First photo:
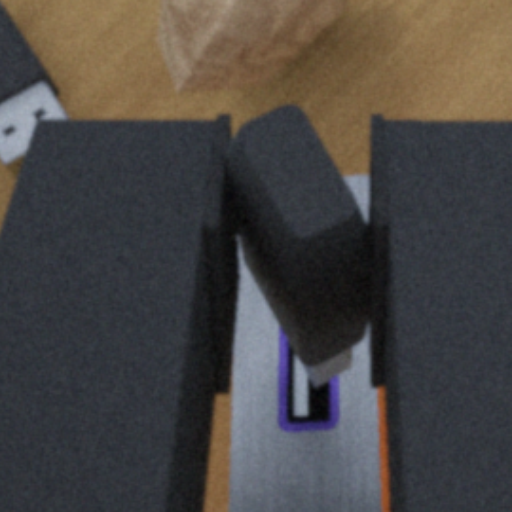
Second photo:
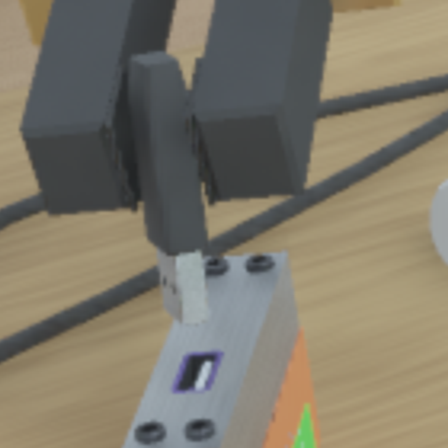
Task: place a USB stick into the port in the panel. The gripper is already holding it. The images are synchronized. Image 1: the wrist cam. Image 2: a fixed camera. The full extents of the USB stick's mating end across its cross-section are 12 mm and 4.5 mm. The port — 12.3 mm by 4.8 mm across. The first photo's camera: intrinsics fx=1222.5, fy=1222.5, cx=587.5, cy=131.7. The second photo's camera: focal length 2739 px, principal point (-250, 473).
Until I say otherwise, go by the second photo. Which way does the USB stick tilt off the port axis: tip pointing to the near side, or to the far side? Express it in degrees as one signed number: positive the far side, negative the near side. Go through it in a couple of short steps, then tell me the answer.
If it were straight, the USB stick would be seen about 65° from end-on
It's seen about 75° from end-on
Its tail end leans 75 - 65 = 10° to the far side, so its tip points to the near side
So: -10

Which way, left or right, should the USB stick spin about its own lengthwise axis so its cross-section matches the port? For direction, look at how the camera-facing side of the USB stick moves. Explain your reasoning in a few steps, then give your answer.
Across its tip, its midline runs from (173, 319) to (200, 313)
Matched to the port, that would run from (173, 317) to (200, 315)
So it's rolled about 27° right
So: Left

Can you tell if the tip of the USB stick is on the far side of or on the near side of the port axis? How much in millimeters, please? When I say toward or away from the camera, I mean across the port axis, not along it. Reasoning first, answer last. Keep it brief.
The second photo: tip at (187, 316), port at (197, 371)
The first photo: tip at (307, 330), port at (308, 372)
Let g be the gap along the axis, d the offset away from the second photo's camera, and s the offset to the right in the second photo
s ≈ 0.0 mm
In the second photo it looks 9.1 mm out along the axis: 0.9 g + 0.44 d = 9.1
In the first photo it looks 4.4 mm out along the axis: 0.43 g - 0.88 d - 0.2 s = 4.4
Solving: g = 10.1 mm, d = 0.0 mm
So: 0.0 mm

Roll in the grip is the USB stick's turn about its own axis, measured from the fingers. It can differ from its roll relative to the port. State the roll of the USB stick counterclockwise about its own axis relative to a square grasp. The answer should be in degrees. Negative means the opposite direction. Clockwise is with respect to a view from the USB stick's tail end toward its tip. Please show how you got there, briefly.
Across its tip, its midline runs from (173, 319) to (200, 313)
Square in the fingers, that would run from (173, 317) to (200, 315)
So it's rolled about 28° counterclockwise
So: +28

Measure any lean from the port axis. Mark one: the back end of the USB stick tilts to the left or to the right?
right

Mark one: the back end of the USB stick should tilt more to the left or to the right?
left

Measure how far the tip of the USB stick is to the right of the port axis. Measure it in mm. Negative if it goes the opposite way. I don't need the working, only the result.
0.0
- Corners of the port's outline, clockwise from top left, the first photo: (287, 324), (329, 322), (331, 421), (286, 424)
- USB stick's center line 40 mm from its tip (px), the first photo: (297, 180)
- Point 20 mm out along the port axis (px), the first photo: (305, 285)
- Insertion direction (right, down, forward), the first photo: [-0.16, 0.59, 0.79]
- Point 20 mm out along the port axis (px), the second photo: (177, 261)
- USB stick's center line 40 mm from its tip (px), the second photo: (155, 72)
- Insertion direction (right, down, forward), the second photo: [0.23, 0.87, 0.44]
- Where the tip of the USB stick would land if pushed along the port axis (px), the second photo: (197, 372)
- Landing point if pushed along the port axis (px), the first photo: (308, 371)
